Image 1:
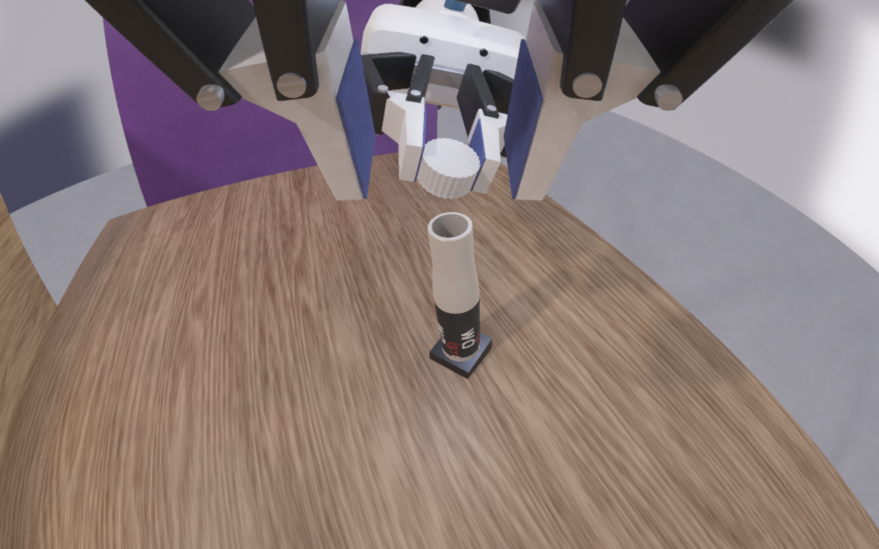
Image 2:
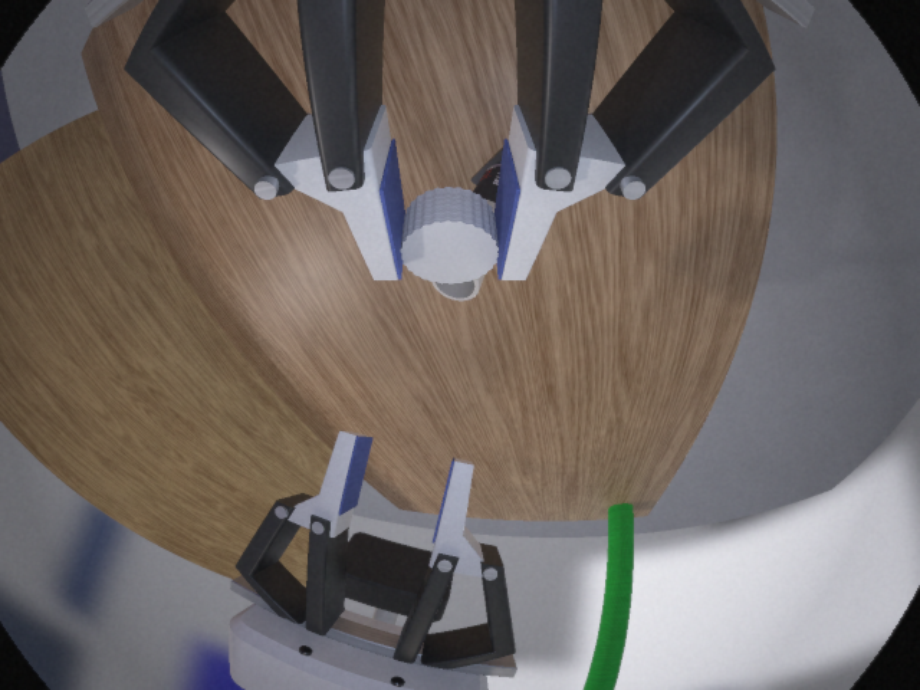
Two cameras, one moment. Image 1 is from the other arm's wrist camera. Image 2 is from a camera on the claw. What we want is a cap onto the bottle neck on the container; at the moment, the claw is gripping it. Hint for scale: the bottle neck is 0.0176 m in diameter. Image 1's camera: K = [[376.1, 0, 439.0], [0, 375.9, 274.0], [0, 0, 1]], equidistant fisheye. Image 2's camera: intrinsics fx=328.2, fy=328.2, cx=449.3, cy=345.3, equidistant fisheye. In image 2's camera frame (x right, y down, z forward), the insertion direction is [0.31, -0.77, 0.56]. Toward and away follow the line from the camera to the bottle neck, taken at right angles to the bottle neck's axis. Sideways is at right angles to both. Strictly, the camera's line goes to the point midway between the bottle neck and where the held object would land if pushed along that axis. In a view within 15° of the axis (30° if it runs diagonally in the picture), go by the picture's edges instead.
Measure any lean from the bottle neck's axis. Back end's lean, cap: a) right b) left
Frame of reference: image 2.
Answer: a
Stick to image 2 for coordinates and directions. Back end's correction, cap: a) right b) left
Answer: b
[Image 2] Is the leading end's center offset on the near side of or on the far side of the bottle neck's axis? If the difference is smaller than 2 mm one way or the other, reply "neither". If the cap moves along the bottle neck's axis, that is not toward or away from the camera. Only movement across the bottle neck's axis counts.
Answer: Near side
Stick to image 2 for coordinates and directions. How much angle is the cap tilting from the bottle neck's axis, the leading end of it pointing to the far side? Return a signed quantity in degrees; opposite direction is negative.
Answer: -5
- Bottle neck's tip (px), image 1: (449, 225)
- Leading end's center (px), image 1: (444, 177)
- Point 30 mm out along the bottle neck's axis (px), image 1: (443, 158)
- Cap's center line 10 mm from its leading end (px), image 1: (450, 161)
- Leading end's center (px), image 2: (449, 221)
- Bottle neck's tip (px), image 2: (454, 282)
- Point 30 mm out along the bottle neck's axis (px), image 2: (422, 351)
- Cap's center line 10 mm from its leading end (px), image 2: (449, 248)
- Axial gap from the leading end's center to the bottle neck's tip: 5 mm
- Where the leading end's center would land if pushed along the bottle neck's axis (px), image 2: (454, 213)
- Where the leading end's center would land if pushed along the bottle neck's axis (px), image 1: (445, 186)
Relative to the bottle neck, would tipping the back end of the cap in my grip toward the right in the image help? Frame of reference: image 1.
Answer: No
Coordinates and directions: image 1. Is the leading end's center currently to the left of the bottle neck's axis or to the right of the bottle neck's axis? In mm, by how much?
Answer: 0 mm
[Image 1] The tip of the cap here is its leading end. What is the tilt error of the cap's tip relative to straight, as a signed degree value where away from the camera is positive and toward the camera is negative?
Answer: +13°
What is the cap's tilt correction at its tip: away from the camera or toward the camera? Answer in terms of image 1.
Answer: The tip needs 13° toward the camera.
